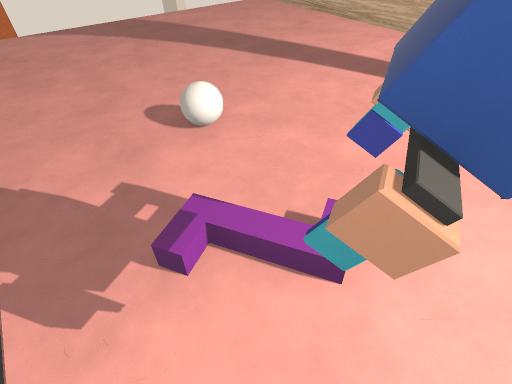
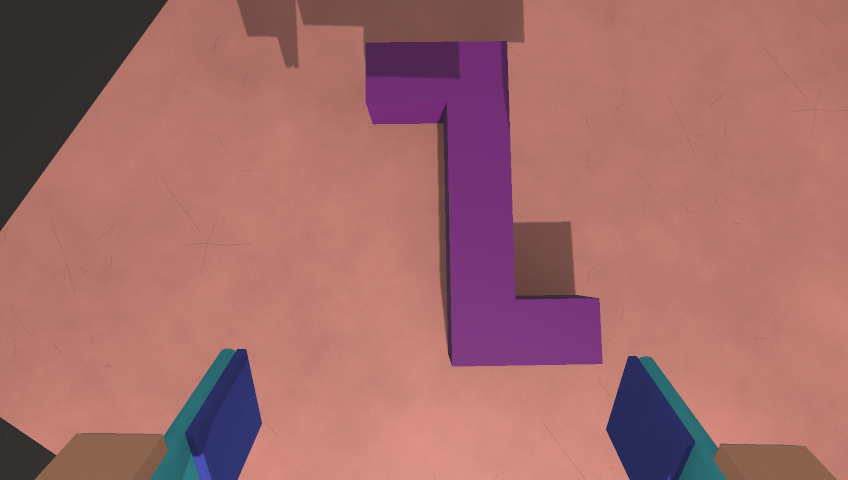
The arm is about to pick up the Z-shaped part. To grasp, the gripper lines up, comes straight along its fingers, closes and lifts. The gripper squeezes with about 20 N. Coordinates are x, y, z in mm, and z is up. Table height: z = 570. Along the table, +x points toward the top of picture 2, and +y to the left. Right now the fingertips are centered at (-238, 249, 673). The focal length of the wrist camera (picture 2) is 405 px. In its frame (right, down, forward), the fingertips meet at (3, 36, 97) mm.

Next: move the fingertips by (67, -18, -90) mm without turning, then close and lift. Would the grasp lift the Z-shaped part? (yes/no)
yes
